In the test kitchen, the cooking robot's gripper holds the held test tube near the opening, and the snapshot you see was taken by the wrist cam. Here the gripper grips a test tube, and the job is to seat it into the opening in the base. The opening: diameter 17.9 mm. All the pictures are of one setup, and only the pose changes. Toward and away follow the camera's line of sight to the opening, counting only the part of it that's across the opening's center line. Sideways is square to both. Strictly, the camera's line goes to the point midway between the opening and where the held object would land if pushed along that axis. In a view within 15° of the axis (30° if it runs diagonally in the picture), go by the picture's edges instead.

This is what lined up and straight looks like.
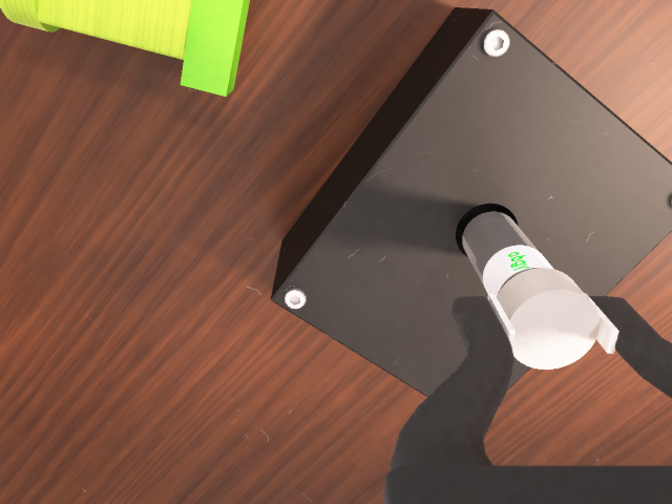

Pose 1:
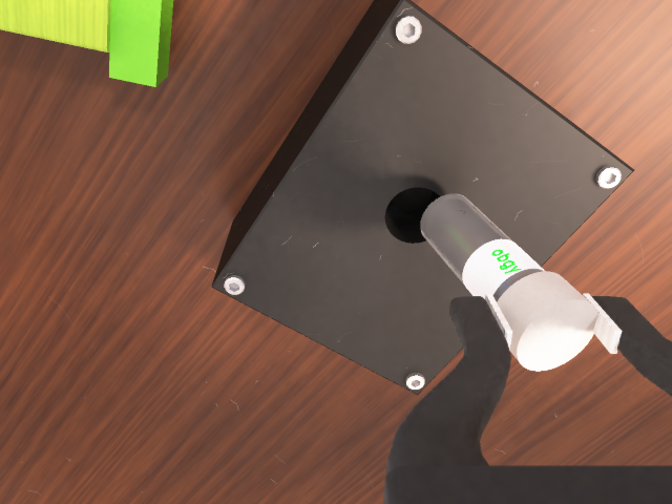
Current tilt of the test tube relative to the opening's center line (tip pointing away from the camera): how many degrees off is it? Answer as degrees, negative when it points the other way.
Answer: -11

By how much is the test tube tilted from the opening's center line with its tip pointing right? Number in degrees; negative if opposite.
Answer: -14

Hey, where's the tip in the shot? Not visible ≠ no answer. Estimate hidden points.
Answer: [444, 217]

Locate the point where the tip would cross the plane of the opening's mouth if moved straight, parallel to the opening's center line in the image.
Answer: [439, 204]

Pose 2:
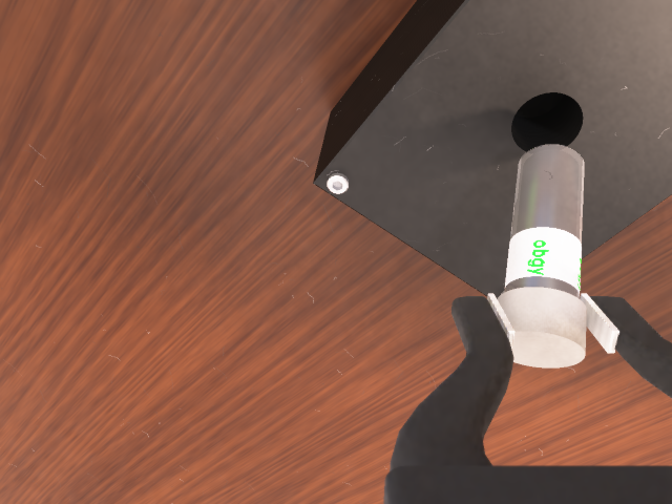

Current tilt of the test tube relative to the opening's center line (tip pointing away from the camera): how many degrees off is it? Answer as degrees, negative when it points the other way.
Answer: -14

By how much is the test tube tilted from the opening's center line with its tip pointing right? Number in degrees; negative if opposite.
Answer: 17

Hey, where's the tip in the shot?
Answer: [550, 163]

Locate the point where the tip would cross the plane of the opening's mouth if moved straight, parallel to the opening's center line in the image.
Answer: [542, 139]

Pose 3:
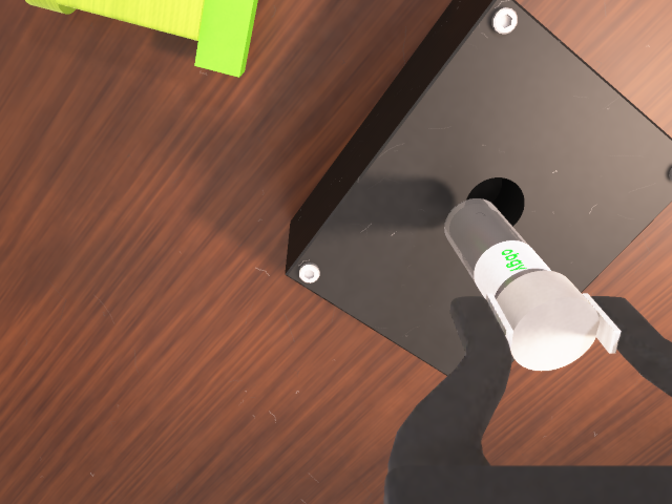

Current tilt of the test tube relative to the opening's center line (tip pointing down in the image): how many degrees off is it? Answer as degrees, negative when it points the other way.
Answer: -6

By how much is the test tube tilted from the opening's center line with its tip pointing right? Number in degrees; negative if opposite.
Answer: -6

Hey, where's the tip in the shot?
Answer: [470, 222]

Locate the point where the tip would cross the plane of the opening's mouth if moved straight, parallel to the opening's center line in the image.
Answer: [460, 208]

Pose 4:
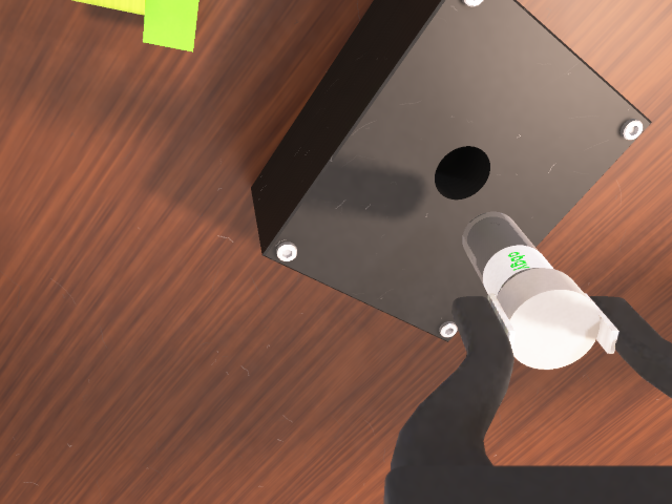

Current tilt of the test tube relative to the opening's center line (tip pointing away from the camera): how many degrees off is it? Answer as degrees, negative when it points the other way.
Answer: 14

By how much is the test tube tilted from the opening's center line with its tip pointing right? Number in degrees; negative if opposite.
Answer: 2

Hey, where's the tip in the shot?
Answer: [489, 236]

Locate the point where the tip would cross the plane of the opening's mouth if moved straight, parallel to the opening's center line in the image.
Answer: [459, 199]
